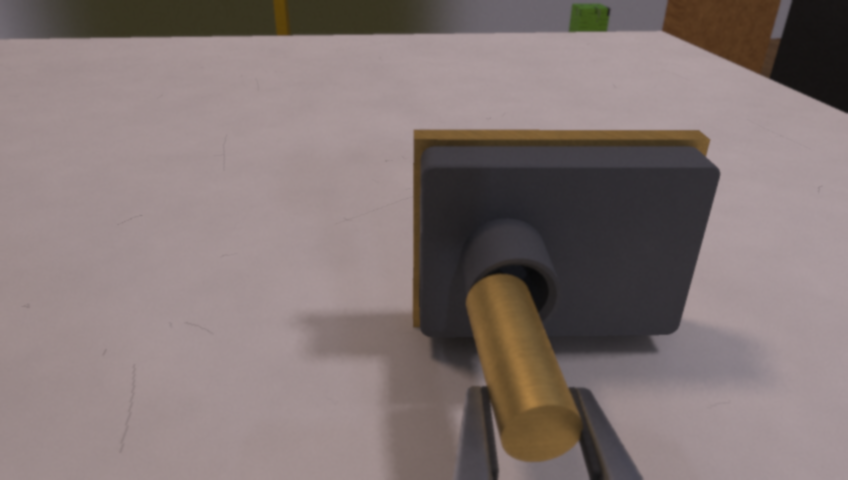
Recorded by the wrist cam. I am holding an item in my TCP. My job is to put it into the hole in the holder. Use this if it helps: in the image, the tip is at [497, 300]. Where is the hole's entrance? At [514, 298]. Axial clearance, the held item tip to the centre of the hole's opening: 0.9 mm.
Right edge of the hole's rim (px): [549, 290]
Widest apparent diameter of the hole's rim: 71 px
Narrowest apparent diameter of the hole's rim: 57 px
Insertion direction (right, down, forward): [-0.03, -0.50, 0.87]
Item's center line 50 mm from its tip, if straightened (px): [527, 427]
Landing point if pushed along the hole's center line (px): [497, 298]

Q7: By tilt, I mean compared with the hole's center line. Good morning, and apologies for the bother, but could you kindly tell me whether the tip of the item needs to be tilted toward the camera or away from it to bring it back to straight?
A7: Away

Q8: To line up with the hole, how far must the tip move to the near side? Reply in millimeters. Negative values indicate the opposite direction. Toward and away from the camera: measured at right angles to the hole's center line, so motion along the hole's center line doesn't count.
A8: -1.4

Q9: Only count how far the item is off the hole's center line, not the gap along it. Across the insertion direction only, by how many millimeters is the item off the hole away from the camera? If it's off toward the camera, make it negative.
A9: -1.4 mm

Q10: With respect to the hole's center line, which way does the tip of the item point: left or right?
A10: Left
